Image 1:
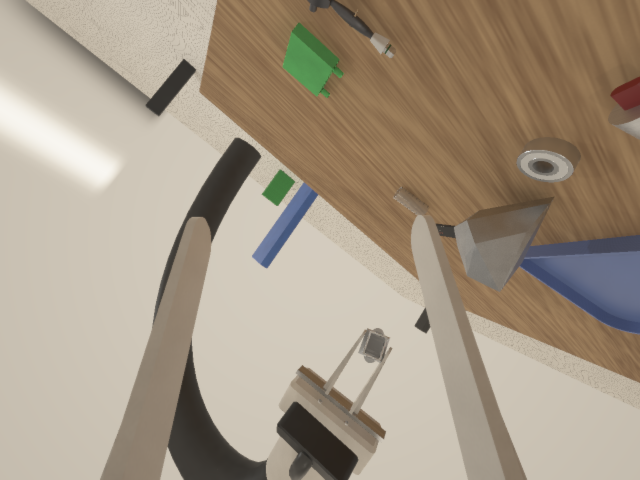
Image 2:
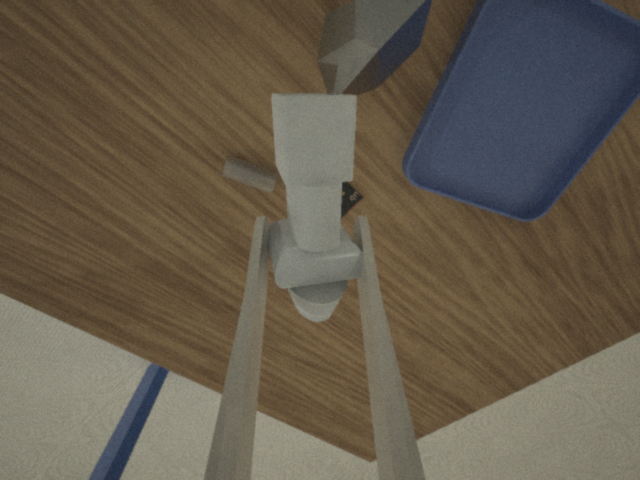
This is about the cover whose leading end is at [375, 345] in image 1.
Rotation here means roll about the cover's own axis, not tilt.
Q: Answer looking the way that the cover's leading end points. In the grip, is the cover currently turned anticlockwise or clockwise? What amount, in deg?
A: clockwise, 12 degrees
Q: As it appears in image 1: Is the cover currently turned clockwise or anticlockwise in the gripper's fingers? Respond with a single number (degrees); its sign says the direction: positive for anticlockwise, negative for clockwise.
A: 12
